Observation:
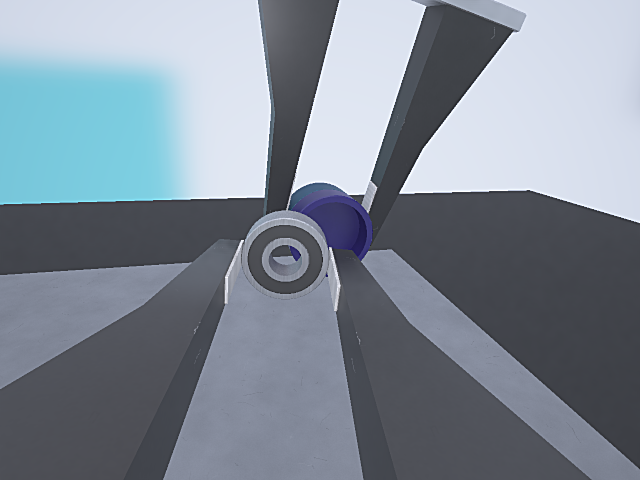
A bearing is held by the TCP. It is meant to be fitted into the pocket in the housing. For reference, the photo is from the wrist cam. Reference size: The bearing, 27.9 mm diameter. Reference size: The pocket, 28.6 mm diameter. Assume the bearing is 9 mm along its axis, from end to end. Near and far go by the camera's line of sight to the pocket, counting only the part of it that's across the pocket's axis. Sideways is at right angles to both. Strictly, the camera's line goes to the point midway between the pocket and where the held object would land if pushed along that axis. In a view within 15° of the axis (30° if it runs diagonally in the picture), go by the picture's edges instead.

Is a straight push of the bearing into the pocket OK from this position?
Not yet. Swing the bearing's back end 9 deg right and 7 deg farther from the camera, pivoting on its leading end. Shift the bearing 16.6 mm right and 11.9 mm farther from the camera. Then push it straight in.
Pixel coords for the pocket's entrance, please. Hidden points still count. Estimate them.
(332, 237)
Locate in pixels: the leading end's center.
(286, 250)
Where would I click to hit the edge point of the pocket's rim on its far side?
(348, 265)
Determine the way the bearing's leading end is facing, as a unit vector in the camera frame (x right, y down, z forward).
[-0.05, -0.33, 0.94]
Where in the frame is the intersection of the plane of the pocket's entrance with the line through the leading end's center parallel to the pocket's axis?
(280, 236)
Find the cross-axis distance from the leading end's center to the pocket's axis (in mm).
20.4
